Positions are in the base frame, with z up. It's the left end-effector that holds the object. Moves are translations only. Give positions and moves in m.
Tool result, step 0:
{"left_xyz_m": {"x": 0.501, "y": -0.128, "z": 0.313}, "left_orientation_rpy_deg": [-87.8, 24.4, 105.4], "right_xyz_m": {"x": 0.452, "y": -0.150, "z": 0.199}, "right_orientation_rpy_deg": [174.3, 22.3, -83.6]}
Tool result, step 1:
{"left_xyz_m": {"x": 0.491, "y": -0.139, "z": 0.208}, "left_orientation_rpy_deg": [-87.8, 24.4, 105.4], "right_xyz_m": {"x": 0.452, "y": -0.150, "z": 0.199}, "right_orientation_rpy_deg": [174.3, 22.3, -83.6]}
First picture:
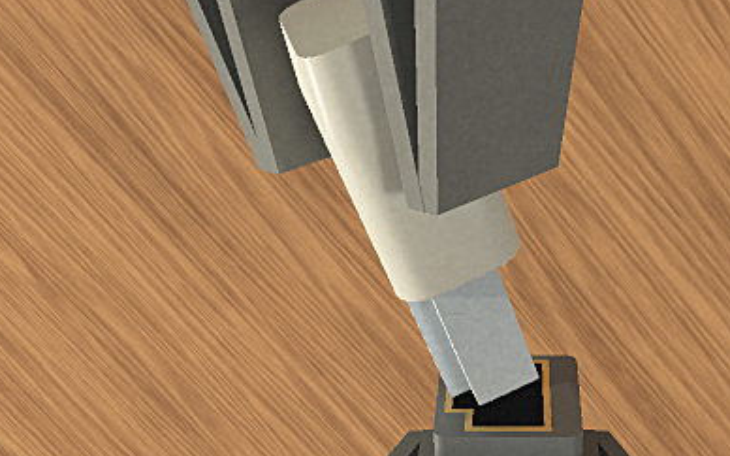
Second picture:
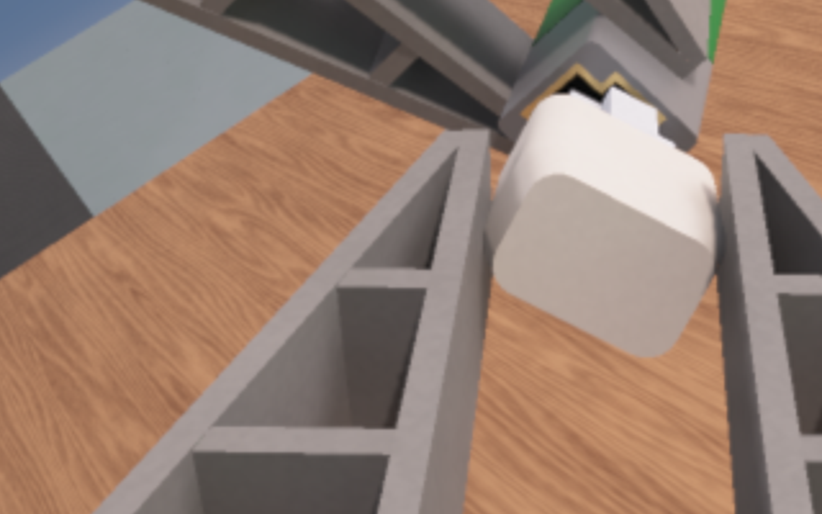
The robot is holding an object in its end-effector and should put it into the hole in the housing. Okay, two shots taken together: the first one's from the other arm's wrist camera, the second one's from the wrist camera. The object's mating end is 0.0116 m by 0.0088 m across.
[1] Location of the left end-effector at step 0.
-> {"x": 0.501, "y": -0.128, "z": 0.313}

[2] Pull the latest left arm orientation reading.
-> [-87.8, 24.4, 105.4]
